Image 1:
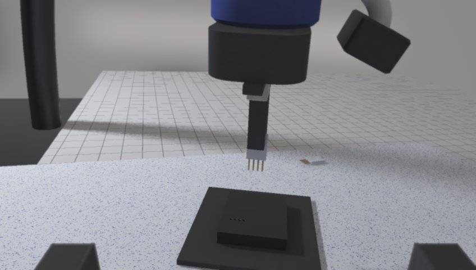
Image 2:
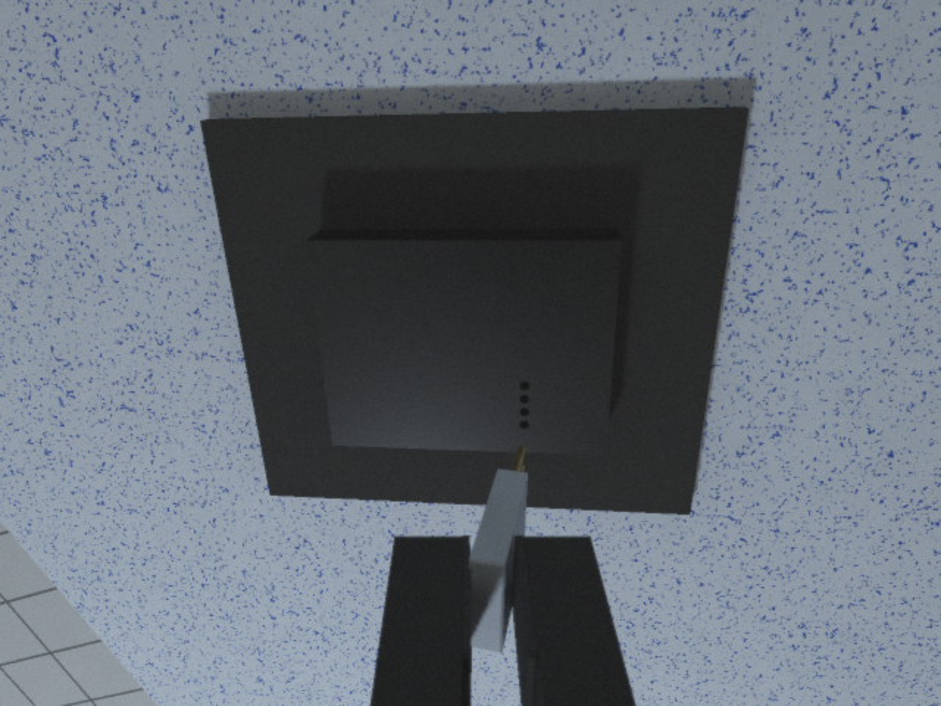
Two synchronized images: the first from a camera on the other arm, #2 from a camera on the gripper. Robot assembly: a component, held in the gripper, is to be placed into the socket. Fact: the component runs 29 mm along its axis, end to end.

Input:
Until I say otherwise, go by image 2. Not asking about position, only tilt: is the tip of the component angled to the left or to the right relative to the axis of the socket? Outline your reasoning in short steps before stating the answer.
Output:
Tip at [520, 476]
20 mm back along its center line: [498, 560]
If it were straight, that would be at [516, 562]
The difference has a component of 18.1 px to the left
At about 7.29 px/mm, that's 18.1 / 7.29 = 2.5 mm
Its back end leans asin(2.5 / 20) = 7° that way, so its tip points to the right
Final answer: Right
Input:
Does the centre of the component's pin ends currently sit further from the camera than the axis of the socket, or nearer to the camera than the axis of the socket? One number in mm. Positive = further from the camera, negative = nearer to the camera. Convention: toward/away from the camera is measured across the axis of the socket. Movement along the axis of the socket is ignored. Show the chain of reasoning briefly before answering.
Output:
Image 2: tip at [520, 476], socket at [524, 405]
Image 1: tip at [255, 170], socket at [237, 219]
Let g be the gap along the axis, d the offset away from image 2's camera, and s the offset to the right in image 2
s ≈ -0.2 mm
In image 2 it looks 11.7 mm out along the axis: 0.49 g + 0.87 d = 11.7
In image 1 it looks 37.4 mm out along the axis: 0.85 g + 0.06 d - 0.52 s = 37.4
Solving: g = 44.7 mm, d = -11.7 mm
Final answer: -11.7
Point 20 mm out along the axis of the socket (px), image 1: [238, 197]
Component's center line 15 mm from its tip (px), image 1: [256, 151]
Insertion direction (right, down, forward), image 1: [-0.05, 0.95, 0.32]
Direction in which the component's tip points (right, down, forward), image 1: [-0.07, 0.98, 0.20]
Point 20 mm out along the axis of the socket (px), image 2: [522, 452]
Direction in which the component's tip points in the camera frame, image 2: [0.23, -0.40, 0.89]
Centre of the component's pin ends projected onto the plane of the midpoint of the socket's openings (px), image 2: [525, 361]
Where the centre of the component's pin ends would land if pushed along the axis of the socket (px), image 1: [251, 221]
